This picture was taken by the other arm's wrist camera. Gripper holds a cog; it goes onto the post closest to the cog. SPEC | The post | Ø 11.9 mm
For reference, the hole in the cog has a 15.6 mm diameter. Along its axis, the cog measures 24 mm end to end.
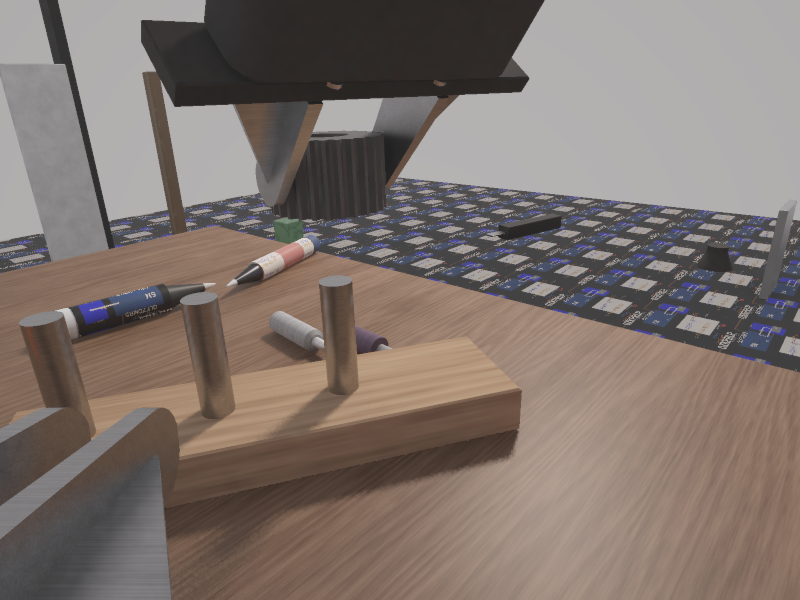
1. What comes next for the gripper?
It's lined up and straight, so guide it straight on.
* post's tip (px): (335, 280)
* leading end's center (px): (329, 207)
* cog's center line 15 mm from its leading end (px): (326, 162)
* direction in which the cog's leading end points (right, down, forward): [0.03, 0.93, 0.37]
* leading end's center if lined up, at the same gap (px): (329, 207)
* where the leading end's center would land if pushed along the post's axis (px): (335, 280)
